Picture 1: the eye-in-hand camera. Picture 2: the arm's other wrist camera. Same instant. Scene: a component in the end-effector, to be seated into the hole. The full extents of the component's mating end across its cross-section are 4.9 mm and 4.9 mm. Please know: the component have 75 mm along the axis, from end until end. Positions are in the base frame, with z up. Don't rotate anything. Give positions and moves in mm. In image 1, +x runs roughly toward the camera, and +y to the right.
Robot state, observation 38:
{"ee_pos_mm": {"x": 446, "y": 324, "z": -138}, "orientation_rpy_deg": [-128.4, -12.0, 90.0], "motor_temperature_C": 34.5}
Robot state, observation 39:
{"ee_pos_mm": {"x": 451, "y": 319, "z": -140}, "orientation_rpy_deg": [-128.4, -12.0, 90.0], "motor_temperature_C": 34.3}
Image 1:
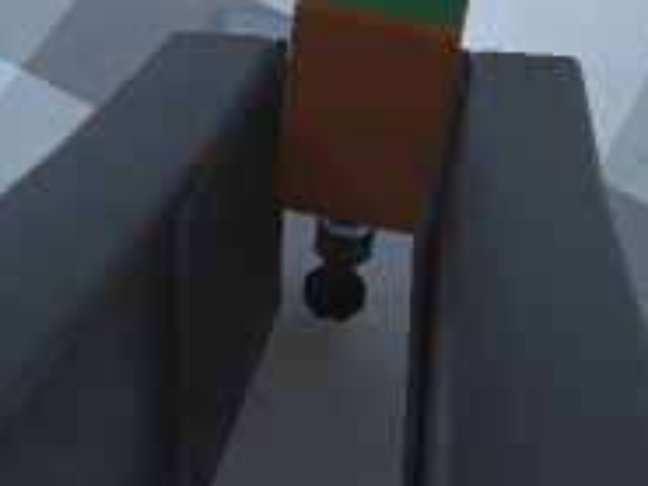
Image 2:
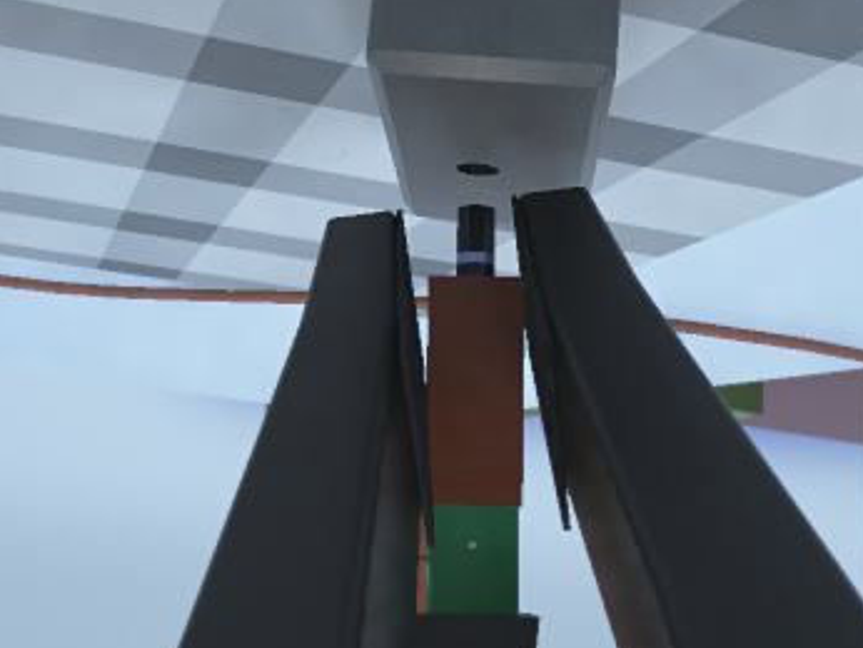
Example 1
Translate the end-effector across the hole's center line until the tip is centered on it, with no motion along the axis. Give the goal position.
{"x": 453, "y": 319, "z": -140}
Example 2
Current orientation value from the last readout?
[-128.4, -12.0, 90.0]
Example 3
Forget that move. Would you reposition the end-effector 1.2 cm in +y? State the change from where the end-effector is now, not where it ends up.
{"x": 0, "y": 12, "z": 0}
